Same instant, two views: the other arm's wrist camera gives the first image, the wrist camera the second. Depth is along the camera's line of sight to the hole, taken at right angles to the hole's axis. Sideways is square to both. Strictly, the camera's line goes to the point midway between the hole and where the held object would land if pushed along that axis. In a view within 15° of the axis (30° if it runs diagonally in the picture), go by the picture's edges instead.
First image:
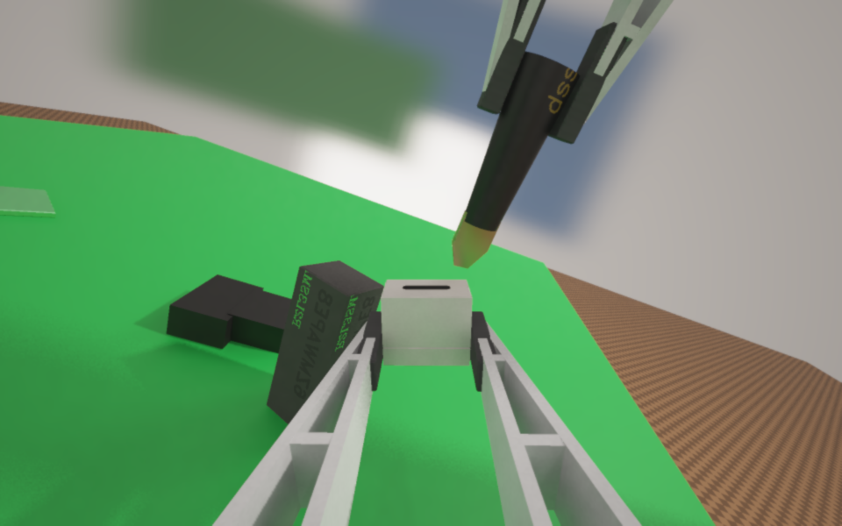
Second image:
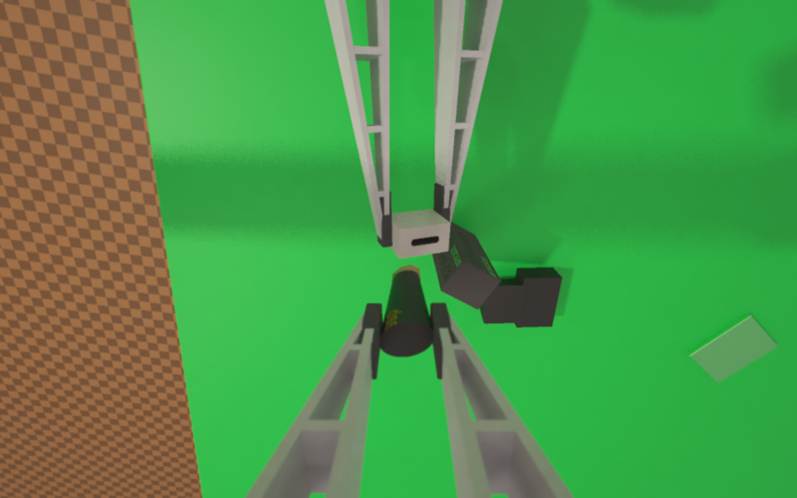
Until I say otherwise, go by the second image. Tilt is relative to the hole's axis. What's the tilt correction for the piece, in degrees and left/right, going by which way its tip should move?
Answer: 11.4° left
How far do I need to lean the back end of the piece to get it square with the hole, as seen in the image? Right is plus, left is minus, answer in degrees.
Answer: 11.4°
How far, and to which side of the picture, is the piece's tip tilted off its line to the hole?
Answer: 11.4° to the right
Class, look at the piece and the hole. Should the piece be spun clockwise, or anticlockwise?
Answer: clockwise
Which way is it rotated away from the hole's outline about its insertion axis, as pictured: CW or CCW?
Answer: CCW
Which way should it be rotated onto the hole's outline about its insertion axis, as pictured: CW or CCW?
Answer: CW
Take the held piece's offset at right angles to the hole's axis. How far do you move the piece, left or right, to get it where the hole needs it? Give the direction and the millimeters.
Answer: 15.9 mm right
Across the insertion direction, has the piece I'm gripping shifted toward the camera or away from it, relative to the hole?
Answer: It has shifted away from the camera.
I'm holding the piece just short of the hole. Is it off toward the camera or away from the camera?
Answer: It's off away from the camera.
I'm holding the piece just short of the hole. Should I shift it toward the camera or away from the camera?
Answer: I should shift it toward the camera.
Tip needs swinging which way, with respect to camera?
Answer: Toward the camera.
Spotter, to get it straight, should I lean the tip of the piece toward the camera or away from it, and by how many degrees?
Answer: Toward the camera, 18.2°
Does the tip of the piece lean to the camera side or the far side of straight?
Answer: It leans to the far side, by 18.2°.
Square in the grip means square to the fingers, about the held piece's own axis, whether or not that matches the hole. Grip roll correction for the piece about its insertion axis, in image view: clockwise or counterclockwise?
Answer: clockwise
